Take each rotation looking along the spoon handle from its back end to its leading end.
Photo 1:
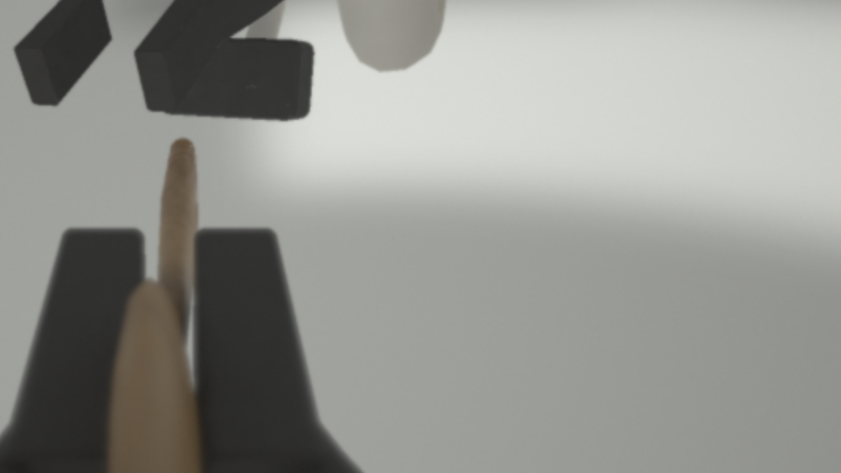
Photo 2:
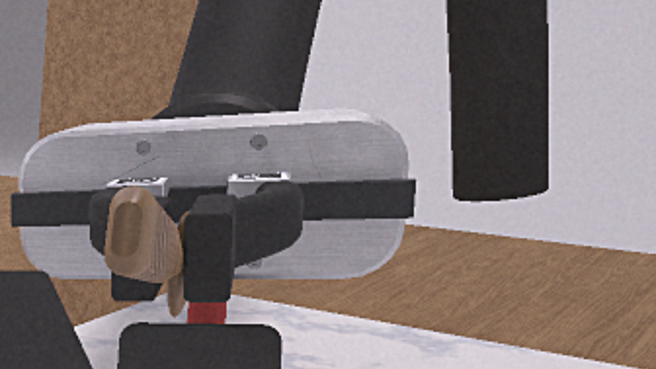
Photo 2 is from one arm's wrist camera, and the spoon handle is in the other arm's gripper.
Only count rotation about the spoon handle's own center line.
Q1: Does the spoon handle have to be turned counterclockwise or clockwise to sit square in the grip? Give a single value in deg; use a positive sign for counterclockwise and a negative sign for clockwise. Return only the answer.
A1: -6
